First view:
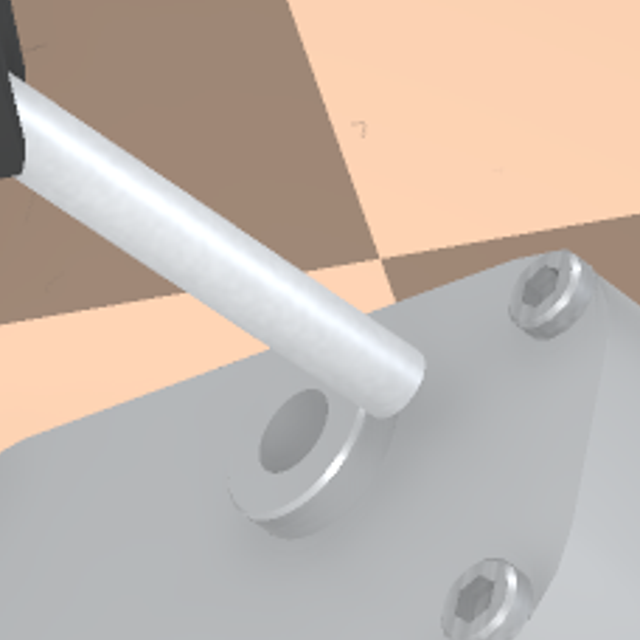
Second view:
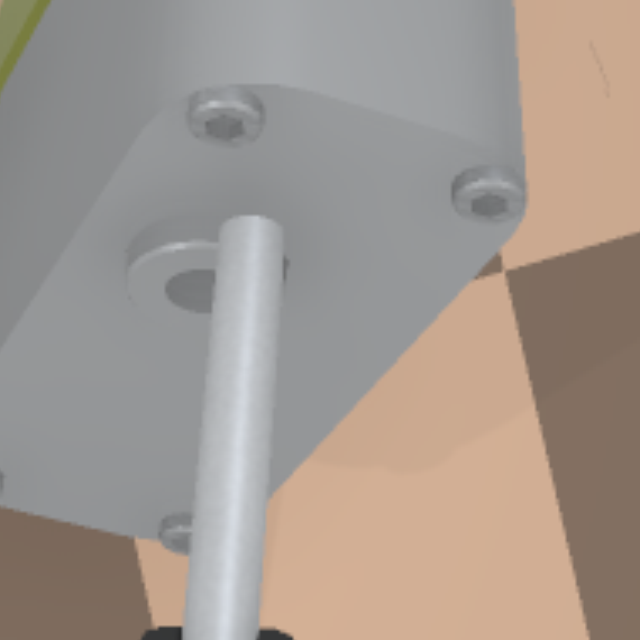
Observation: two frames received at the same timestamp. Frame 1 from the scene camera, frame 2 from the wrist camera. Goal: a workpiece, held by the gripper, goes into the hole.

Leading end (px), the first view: (396, 383)
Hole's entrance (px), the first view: (293, 430)
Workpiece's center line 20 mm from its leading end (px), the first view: (188, 244)
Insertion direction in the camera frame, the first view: [0.78, 0.52, 0.35]
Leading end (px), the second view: (252, 233)
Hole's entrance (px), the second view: (204, 291)
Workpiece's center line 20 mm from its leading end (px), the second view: (235, 444)
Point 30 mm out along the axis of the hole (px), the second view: (182, 606)
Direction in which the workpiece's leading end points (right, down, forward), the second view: [0.07, -0.72, 0.69]
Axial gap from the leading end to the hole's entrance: 1.1 mm
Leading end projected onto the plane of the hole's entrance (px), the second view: (252, 223)
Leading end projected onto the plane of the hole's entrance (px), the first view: (406, 391)

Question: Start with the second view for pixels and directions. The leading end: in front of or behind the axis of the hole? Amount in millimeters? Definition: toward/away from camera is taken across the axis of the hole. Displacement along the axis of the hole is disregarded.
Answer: In front, 11.4 mm

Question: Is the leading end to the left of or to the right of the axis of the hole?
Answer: Right

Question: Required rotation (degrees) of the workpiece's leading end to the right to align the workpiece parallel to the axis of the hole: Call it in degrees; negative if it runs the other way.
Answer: -1

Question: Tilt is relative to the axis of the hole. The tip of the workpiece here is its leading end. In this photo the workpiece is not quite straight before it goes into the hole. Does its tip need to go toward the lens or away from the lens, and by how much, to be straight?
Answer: Away from the lens, 2°

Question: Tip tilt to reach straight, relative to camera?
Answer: 2° away from the camera.

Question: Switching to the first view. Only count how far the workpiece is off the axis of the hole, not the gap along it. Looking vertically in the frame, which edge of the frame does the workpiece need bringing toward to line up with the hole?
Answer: The bottom edge
